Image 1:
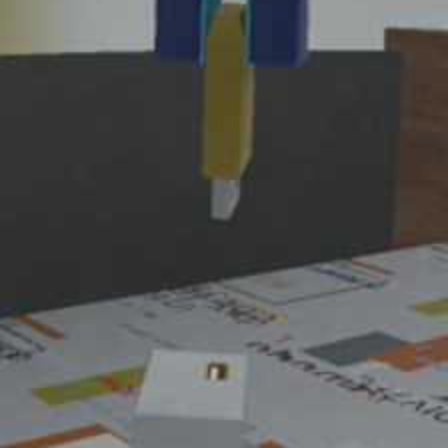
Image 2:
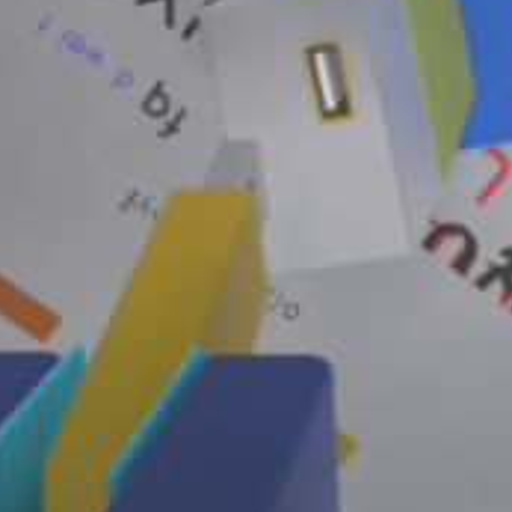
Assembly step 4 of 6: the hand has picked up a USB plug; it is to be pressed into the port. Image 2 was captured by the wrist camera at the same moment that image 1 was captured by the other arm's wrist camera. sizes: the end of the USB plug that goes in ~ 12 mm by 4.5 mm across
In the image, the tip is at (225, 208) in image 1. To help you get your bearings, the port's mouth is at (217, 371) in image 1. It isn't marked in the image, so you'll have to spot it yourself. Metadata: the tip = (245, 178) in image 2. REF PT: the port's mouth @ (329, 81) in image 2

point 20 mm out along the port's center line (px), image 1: (221, 300)
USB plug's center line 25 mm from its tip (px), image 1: (228, 119)
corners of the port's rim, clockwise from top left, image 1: (209, 363), (227, 364), (226, 380), (206, 378)
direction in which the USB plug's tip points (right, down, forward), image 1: [0.04, 0.84, 0.54]
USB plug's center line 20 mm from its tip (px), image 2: (203, 291)
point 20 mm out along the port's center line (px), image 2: (297, 119)
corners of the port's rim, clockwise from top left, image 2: (305, 48), (335, 42), (352, 115), (322, 120)
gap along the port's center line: 45 mm
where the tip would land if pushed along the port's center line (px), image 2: (328, 80)
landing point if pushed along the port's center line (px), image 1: (217, 371)
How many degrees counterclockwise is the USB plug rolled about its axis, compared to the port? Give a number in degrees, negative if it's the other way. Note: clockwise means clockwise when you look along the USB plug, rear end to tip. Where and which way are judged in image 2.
-10
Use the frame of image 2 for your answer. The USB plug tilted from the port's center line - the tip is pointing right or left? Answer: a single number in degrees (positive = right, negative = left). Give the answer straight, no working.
-3
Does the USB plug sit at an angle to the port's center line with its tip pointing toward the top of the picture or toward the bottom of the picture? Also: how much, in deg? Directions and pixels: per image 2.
16° up
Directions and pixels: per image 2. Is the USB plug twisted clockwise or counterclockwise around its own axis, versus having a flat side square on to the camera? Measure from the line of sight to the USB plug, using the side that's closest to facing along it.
counterclockwise
